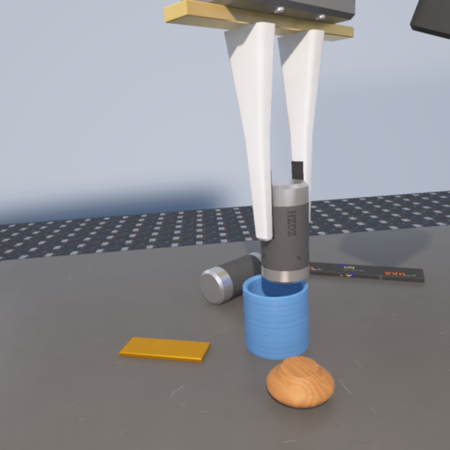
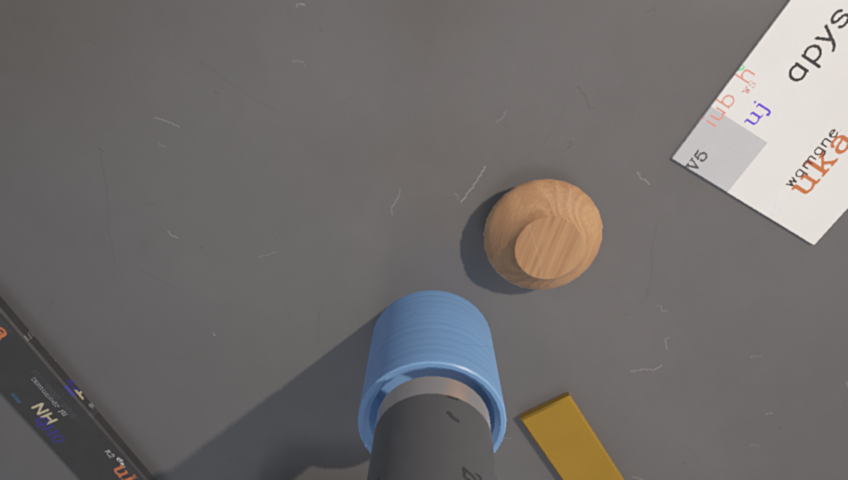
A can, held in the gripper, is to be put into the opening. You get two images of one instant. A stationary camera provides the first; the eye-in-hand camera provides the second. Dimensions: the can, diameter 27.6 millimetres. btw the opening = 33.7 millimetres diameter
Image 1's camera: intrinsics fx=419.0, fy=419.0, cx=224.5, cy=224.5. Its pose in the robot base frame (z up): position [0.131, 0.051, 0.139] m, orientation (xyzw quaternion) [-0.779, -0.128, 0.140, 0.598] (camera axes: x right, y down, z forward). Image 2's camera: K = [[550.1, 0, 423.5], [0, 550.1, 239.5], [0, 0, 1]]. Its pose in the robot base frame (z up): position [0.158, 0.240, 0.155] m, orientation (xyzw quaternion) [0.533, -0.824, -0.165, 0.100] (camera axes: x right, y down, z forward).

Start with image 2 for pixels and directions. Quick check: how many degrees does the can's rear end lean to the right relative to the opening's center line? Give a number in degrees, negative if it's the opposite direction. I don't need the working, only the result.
-1

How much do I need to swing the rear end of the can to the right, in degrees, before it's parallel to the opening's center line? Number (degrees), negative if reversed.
+1
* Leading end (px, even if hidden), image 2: (433, 417)
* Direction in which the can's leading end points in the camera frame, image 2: [0.03, -0.38, 0.93]
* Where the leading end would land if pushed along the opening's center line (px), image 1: (285, 287)
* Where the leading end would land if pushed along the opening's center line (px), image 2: (433, 399)

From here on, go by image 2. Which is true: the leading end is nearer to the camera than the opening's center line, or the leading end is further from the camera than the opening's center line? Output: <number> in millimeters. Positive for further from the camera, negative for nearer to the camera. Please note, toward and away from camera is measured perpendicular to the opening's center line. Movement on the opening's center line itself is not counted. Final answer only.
-8

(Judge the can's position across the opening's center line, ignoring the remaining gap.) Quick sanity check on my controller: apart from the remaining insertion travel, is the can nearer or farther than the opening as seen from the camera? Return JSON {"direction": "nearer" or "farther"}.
{"direction": "nearer"}
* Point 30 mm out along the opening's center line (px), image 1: (273, 236)
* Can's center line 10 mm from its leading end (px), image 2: (432, 447)
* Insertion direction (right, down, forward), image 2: [0.01, -0.38, 0.93]
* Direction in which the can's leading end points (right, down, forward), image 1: [0.05, 0.97, 0.24]
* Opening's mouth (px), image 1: (275, 284)
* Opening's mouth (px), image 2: (431, 424)
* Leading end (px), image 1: (285, 276)
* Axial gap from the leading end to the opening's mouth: 7 mm
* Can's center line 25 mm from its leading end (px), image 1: (284, 235)

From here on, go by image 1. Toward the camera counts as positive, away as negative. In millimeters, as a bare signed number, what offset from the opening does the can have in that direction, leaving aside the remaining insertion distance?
5

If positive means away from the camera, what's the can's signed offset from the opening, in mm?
-5 mm
